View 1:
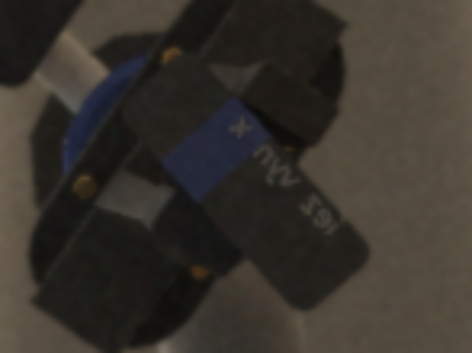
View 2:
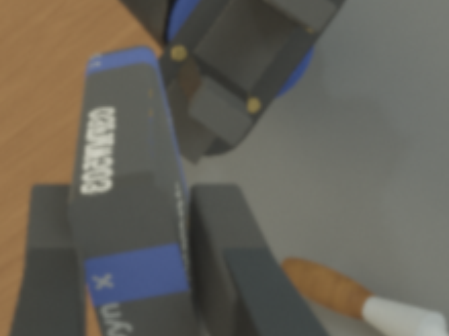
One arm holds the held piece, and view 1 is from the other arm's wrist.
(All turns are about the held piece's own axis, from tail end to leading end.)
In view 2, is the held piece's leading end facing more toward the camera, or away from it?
Away
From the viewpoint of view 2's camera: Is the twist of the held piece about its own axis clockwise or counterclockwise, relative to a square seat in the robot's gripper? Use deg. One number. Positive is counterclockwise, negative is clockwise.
+14
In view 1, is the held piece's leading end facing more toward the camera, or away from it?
Toward
